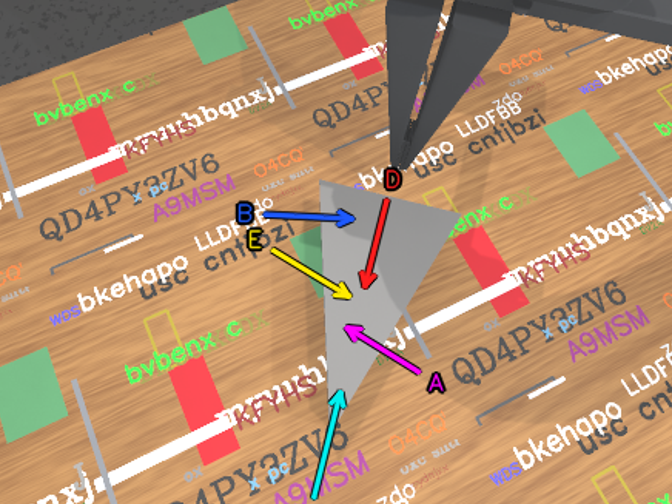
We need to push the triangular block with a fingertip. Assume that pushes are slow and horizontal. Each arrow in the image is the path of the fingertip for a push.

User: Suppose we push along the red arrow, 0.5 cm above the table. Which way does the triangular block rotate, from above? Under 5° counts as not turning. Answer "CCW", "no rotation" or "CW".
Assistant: no rotation
